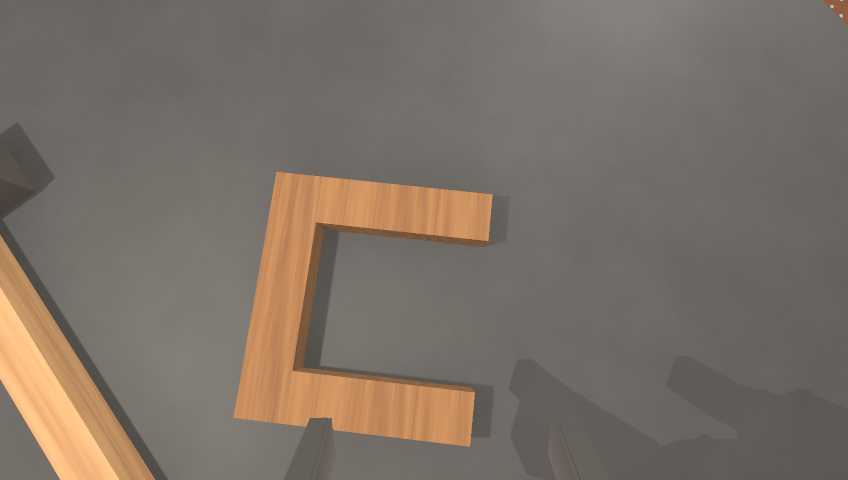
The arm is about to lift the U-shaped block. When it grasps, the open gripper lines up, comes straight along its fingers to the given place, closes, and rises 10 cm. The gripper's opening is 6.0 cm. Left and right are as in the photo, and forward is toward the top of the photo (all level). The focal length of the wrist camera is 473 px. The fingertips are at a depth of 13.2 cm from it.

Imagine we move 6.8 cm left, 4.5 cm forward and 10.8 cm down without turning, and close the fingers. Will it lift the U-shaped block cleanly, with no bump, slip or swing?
Yes.

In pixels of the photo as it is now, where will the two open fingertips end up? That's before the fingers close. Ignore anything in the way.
[248, 298] and [362, 296]

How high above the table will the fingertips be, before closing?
1.2 cm
